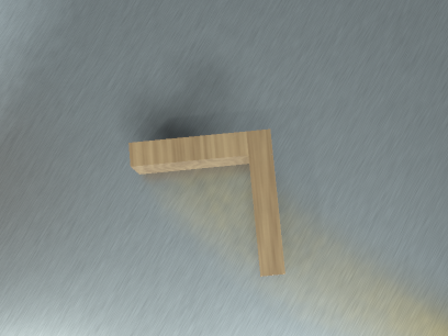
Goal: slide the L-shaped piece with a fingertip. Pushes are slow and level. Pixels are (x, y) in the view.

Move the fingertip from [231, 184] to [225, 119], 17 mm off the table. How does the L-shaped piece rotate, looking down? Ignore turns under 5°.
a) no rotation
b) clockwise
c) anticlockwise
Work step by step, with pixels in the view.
In the view, it goes mostly up.
The center of mass is at [231, 181].
The push's line passes through the center of mass.
Pushing up, through the center of mass, slides it with almost no turn.
Answer: a
